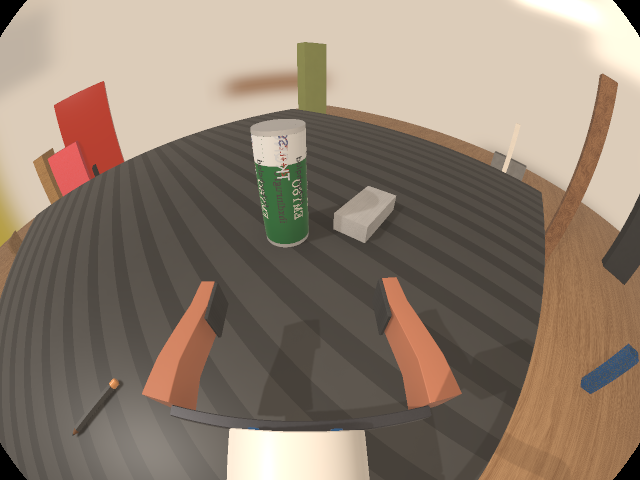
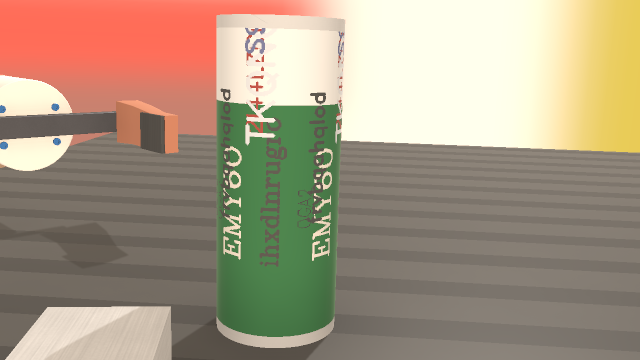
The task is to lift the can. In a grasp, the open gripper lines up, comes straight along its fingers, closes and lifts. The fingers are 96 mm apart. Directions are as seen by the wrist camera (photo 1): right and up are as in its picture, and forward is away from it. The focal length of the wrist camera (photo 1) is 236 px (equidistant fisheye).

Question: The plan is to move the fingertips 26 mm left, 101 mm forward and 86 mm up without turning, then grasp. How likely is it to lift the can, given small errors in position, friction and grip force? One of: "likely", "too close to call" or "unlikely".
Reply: too close to call
